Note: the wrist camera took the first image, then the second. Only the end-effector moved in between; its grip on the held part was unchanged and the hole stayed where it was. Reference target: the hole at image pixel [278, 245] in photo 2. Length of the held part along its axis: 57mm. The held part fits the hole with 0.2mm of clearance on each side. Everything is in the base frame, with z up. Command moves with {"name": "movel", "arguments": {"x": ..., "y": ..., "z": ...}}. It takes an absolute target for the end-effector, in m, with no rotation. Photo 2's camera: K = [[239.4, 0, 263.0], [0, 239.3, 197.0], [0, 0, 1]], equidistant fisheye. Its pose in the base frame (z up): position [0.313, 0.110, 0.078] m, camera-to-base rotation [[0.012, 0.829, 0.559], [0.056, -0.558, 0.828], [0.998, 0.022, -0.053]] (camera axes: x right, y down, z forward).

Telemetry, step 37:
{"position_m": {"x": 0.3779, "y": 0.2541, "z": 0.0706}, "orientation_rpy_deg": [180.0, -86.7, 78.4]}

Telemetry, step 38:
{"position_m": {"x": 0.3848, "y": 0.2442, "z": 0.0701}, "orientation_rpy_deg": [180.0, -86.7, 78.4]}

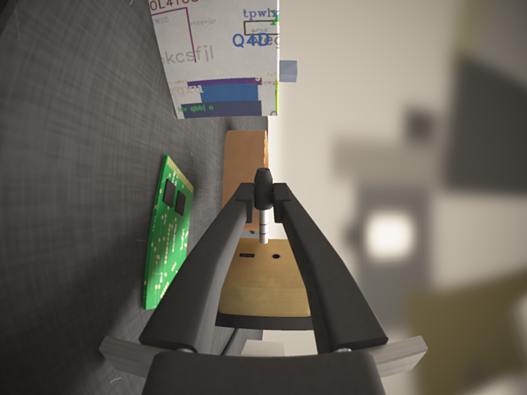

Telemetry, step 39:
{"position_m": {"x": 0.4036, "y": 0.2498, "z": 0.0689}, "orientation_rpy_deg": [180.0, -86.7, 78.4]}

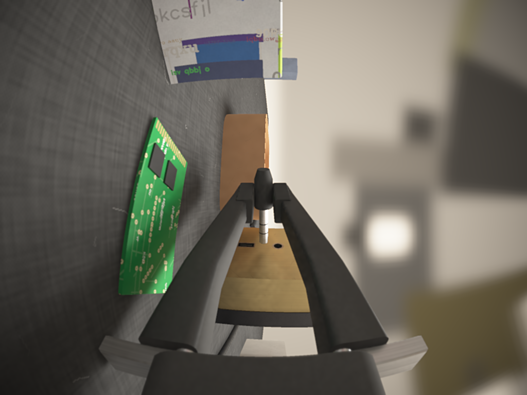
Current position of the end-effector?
{"x": 0.4036, "y": 0.2498, "z": 0.0689}
